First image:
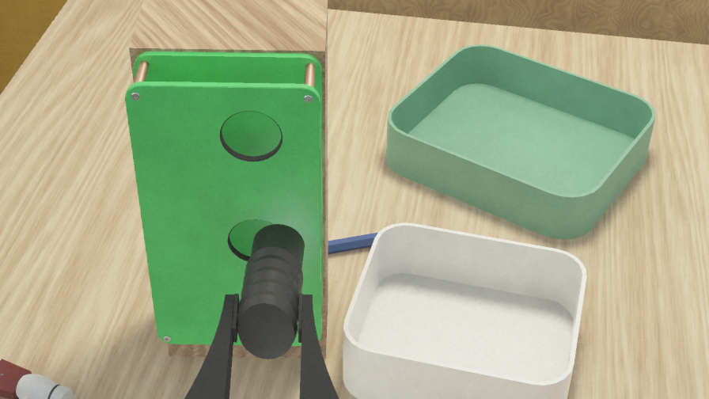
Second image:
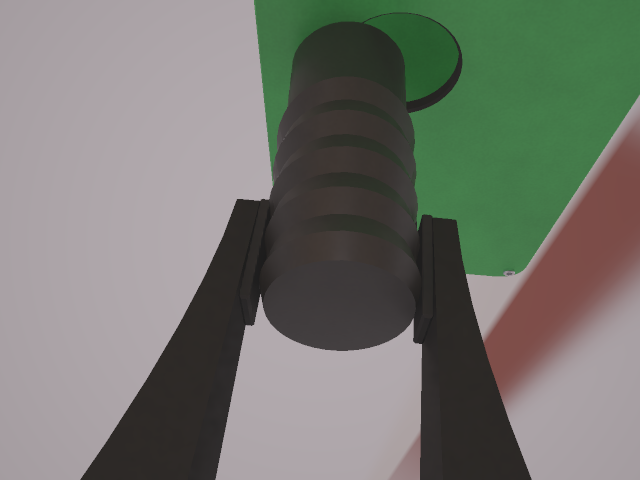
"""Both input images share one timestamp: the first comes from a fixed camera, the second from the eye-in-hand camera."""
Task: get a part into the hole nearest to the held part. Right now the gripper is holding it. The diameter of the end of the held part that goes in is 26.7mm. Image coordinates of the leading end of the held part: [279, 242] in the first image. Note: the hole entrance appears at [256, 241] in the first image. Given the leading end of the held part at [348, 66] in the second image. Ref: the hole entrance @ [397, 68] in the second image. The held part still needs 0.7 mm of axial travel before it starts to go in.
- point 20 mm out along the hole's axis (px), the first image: [253, 267]
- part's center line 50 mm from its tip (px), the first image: [269, 310]
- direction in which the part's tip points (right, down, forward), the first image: [0.05, -0.63, 0.78]
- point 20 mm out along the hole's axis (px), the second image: [395, 129]
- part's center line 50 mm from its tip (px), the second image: [341, 245]
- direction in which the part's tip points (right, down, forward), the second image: [0.05, -0.85, 0.53]
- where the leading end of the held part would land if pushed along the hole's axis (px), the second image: [348, 65]
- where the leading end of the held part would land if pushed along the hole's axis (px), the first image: [279, 241]

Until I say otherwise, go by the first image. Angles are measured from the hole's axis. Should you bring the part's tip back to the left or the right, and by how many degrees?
The left, 2°

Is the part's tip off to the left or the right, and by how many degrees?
The right, 2°

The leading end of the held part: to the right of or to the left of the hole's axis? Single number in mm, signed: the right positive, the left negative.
11.6

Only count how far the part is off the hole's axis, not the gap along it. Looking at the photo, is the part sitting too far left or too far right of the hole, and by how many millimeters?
Too far right, 11.6 mm
